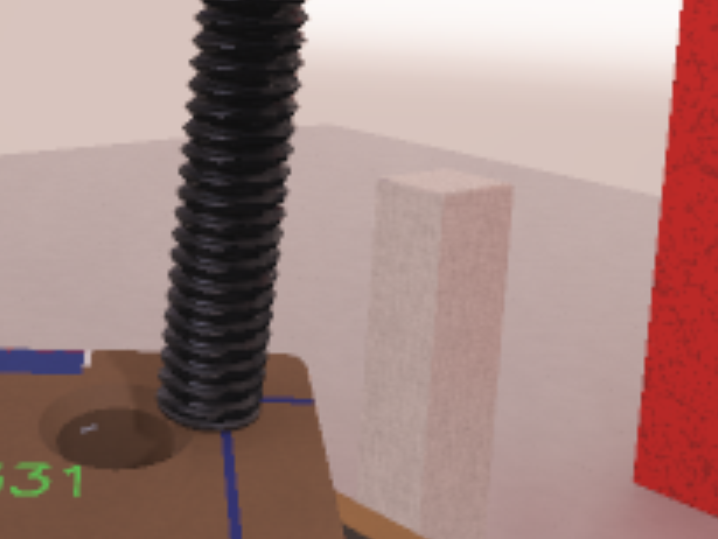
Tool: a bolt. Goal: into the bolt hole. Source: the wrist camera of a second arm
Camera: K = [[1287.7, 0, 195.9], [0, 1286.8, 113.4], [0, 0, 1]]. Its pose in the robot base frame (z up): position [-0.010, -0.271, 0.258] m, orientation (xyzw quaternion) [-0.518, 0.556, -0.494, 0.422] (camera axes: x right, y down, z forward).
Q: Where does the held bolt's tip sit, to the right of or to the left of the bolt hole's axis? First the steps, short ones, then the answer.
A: Tip at [208, 408], bolt hole at [117, 424]
Gap along the axis ≈ 0.5 mm
Pushed straight in, it lands at [207, 413]
Its miss has a component of 90.4 px to the right
Scale that way ≈ 10.94 px/mm
Offset = 90.4 / 10.94 = 8.3 mm
Final answer: Right

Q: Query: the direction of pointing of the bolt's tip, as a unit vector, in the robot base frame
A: [0.10, 0.05, -0.99]

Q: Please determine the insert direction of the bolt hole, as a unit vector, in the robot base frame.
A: [0.17, -0.03, -0.99]

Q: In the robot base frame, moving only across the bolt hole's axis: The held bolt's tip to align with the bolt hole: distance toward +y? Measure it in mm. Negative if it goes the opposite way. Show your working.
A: Move to the right ≈ -8.3 mm, along [-0.09, -1.00, 0.01]
Move further from the camera ≈ -2.1 mm, along [0.98, -0.09, 0.17]
y: -8.3 × -1.0 + -2.1 × -0.09 = 8.5 mm
Final answer: +8.5

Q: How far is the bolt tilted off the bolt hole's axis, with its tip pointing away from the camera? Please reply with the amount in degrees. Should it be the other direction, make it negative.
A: -4

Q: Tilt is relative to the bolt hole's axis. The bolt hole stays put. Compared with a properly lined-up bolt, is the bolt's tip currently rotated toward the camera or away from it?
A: The tip is rotated 4° toward the camera.

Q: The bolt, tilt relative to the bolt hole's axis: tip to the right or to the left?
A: Left

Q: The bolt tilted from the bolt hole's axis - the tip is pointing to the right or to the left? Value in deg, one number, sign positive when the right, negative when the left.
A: -4

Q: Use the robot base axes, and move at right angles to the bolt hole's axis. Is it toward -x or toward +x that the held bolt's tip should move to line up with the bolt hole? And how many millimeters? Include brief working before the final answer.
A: Move to the right ≈ -8.3 mm, along [-0.09, -1.00, 0.01]
Move further from the camera ≈ -2.1 mm, along [0.98, -0.09, 0.17]
x: -8.3 × -0.09 + -2.1 × 0.98 = -1.3 mm
Final answer: 1.3 mm -x

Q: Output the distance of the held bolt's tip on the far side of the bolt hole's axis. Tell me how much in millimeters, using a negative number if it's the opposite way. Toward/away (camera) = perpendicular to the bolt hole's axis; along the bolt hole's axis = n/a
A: +2.1

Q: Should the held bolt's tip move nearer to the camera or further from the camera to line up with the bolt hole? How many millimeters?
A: 2.1 mm nearer

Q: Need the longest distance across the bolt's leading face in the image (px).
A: 104

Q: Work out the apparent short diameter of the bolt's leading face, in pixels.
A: 48

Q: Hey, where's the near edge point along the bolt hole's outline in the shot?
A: [114, 458]

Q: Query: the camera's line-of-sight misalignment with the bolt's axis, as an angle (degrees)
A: 63

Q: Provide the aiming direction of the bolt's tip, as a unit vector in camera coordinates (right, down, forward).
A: [-0.10, 0.96, 0.25]

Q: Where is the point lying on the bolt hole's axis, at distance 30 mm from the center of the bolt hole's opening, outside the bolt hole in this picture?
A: [122, 110]

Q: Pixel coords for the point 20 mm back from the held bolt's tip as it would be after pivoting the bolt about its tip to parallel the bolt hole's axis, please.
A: [216, 208]
